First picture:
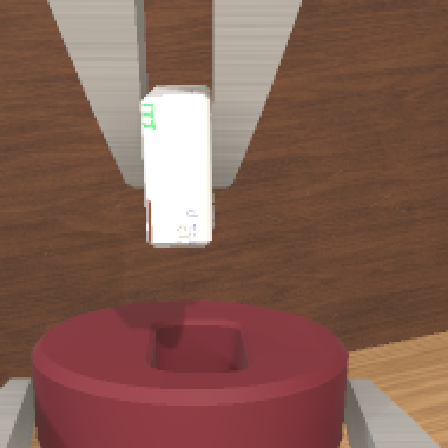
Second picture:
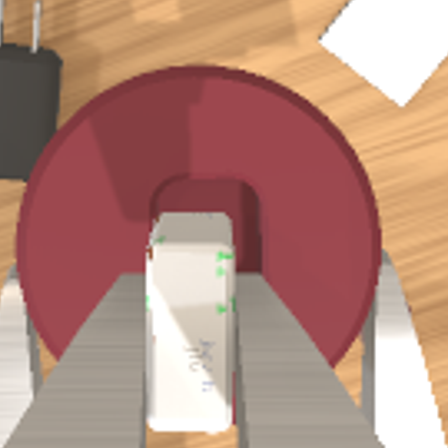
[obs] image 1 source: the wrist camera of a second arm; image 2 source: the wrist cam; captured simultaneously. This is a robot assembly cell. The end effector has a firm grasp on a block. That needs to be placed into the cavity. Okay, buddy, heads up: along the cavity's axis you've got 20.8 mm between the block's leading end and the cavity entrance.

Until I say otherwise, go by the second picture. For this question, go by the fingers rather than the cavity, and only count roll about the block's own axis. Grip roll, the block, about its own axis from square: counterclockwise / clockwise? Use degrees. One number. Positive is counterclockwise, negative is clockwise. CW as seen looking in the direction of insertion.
+0.1

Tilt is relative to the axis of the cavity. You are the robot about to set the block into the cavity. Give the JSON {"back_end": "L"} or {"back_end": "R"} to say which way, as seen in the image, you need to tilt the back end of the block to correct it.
{"back_end": "R"}

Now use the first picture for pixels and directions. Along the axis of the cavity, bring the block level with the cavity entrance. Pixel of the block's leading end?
(182, 342)

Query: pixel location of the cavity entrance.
(199, 343)

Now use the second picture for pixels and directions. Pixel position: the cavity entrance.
(210, 273)

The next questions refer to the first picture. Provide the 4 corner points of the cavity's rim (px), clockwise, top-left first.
(156, 320), (238, 320), (250, 370), (150, 370)

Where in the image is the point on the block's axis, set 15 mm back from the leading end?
(179, 143)

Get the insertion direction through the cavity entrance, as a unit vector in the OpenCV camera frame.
[0.00, 0.94, 0.34]

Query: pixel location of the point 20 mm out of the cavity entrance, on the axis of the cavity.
(200, 235)

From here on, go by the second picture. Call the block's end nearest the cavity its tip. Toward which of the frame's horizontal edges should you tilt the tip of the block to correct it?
Toward the bottom edge

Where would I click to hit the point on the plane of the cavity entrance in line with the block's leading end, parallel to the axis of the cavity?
(191, 271)

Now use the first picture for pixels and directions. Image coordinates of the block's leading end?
(182, 230)

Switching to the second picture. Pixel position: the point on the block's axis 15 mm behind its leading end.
(190, 322)

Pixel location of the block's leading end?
(192, 294)

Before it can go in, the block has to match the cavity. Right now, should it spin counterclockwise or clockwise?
counterclockwise

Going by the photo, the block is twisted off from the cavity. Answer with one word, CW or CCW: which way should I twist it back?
CCW

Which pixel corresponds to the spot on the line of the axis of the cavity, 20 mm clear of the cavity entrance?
(214, 296)

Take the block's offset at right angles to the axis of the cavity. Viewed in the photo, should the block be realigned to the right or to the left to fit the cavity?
Right

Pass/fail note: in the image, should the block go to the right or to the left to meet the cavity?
To the right

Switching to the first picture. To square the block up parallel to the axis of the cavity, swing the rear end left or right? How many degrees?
1.8° right
